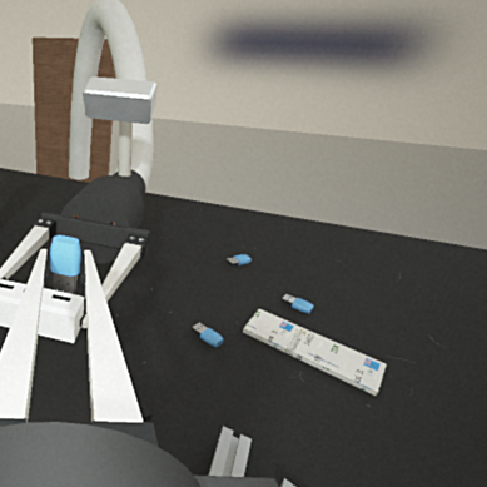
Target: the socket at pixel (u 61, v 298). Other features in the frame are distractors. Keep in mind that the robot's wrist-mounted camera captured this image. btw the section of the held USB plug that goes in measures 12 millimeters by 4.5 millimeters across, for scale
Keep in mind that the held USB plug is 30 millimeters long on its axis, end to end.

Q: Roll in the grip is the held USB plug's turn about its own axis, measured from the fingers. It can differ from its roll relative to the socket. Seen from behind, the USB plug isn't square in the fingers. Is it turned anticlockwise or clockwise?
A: clockwise
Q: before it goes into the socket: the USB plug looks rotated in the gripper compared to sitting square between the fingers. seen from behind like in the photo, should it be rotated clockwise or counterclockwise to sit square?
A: counterclockwise
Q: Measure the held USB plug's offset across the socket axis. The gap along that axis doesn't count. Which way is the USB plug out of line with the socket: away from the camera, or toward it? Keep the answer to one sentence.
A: It is out of line toward the camera.
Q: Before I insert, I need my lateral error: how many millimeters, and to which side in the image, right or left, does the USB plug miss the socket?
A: 1.9 mm, right
